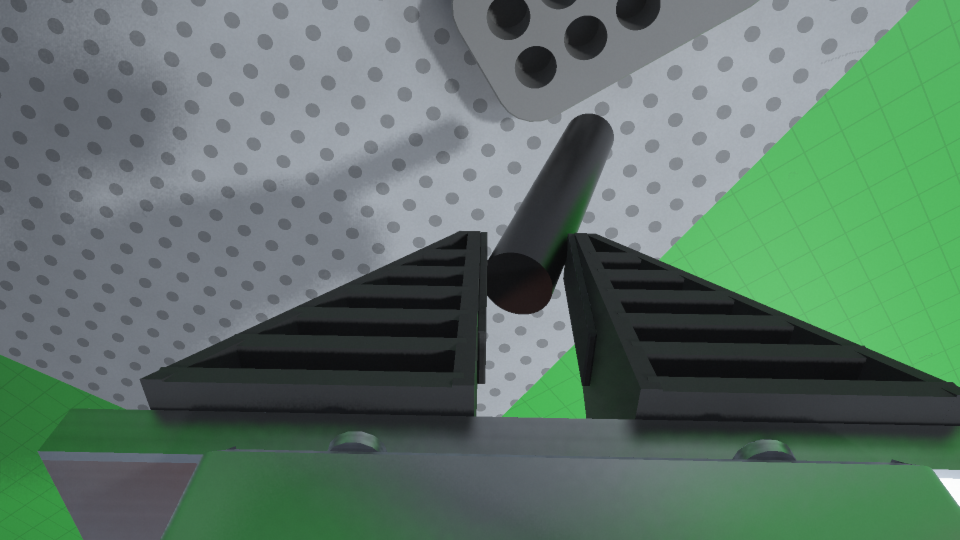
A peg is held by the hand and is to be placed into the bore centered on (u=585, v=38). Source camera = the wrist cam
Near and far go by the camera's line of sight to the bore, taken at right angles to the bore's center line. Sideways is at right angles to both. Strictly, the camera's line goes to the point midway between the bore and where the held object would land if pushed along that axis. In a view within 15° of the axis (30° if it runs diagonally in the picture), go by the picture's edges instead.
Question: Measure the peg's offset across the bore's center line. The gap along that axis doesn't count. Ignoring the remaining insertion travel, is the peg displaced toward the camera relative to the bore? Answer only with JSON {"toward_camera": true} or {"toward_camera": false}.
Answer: {"toward_camera": false}
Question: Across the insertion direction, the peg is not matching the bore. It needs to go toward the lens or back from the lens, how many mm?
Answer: Toward the lens, 9.3 mm.
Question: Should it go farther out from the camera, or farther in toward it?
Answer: Farther in toward the camera, 9.3 mm.
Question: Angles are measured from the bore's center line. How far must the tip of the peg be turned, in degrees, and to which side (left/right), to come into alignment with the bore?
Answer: 16 degrees, left
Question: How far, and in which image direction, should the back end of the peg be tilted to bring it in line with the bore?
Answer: 16° to the right
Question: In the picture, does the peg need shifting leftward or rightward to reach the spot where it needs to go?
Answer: It needs shifting rightward.
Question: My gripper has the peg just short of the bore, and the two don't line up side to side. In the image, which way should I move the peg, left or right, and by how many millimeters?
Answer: Right, 8.7 mm
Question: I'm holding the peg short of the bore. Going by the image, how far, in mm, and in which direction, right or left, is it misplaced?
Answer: 8.7 mm, left
